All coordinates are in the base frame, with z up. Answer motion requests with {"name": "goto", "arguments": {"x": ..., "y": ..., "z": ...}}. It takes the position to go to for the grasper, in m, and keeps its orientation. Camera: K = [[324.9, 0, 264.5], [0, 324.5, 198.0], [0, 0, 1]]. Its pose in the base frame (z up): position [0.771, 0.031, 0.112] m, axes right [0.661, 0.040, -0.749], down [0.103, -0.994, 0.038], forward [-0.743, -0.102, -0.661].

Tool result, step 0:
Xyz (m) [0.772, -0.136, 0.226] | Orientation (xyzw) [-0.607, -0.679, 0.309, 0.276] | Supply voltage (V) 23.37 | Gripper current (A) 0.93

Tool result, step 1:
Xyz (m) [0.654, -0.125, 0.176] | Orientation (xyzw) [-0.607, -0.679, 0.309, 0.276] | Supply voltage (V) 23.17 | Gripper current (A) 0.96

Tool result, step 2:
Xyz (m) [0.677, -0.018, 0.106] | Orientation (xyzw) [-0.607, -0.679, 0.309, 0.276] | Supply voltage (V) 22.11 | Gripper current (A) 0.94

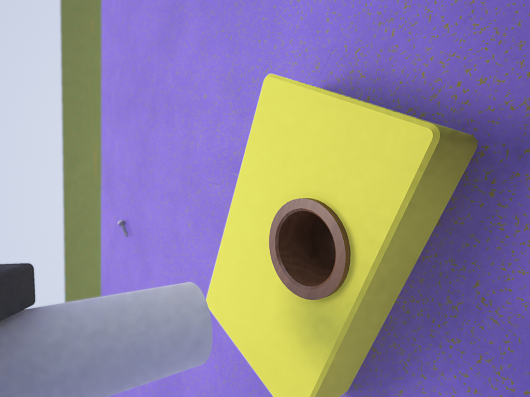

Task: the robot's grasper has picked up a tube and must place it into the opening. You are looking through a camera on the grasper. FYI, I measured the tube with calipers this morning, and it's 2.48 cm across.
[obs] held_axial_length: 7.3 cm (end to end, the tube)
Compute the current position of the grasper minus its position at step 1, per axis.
[0.023, 0.107, -0.070]

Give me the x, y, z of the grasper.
[0.677, -0.018, 0.106]
